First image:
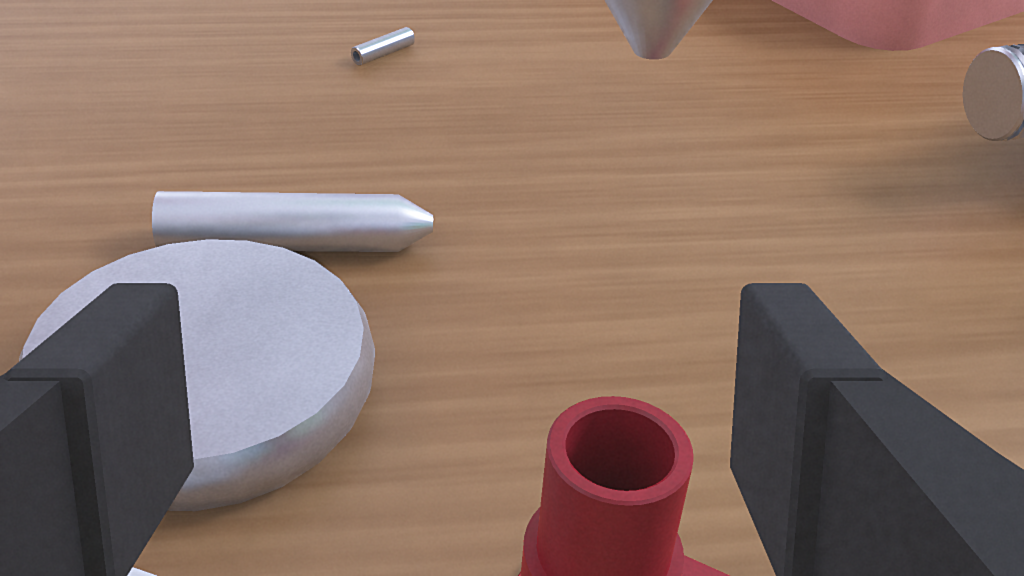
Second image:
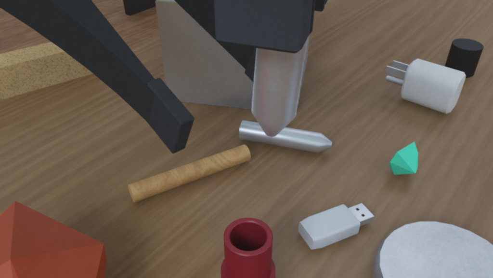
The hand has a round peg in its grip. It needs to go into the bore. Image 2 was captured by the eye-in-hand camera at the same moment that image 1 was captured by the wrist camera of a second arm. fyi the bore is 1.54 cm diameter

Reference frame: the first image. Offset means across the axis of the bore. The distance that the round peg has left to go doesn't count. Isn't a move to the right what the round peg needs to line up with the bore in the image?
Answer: Yes
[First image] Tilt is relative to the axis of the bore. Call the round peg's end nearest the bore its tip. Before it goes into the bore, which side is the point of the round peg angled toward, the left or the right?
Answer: It's angled toward the right.
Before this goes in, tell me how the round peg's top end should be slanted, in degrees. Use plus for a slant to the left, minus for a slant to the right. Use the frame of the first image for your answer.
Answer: -3°
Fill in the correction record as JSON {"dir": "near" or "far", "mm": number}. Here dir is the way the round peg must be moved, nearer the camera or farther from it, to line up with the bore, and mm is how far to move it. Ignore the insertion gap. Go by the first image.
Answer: {"dir": "near", "mm": 8.0}
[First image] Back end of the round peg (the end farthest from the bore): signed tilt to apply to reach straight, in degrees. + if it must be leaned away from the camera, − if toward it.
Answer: -2°
